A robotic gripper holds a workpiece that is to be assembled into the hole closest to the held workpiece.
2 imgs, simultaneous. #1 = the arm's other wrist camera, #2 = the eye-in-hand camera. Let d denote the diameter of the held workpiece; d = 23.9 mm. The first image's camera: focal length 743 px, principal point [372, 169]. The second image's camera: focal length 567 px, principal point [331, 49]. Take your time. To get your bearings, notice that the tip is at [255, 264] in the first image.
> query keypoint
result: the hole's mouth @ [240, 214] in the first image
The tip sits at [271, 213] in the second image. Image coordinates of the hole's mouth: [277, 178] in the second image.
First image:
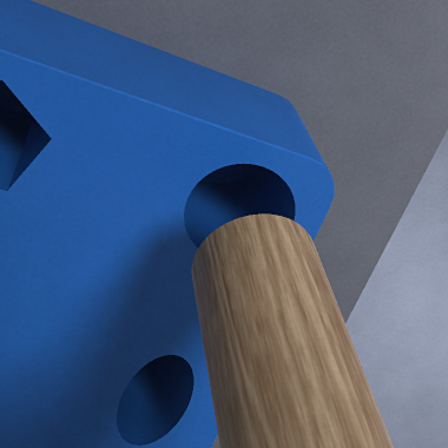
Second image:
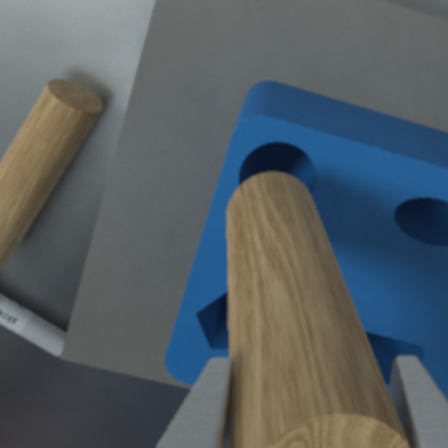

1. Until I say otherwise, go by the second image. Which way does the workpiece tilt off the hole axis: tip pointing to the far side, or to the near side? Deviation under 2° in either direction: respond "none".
Far side

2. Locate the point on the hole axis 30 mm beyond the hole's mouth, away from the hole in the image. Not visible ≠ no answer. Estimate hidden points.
[272, 226]

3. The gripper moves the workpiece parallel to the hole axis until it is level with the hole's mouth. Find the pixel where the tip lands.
[274, 178]

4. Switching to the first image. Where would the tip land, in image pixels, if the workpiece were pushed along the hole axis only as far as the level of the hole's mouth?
[241, 210]

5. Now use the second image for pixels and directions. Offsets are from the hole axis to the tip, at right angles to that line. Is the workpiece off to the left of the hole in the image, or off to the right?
It's off to the left.

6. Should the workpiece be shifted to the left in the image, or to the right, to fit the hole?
It should be shifted to the right.

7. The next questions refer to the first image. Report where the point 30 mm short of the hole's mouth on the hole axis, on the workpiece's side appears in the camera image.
[259, 289]

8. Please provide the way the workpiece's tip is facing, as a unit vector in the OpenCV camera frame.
[-0.30, -0.53, 0.79]

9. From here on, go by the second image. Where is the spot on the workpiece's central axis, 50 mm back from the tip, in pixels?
[293, 326]

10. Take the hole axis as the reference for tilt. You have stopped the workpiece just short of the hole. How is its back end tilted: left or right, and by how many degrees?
Right, 7°
